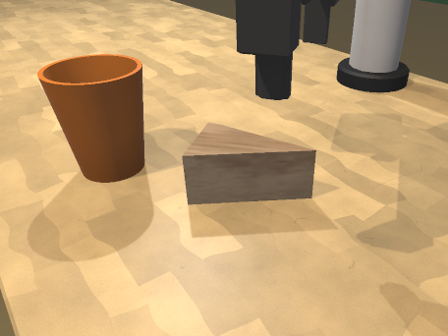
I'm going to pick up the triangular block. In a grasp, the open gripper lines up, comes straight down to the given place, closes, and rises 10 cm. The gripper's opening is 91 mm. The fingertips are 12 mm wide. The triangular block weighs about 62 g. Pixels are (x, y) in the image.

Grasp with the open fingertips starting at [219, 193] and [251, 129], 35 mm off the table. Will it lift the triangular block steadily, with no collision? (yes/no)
yes
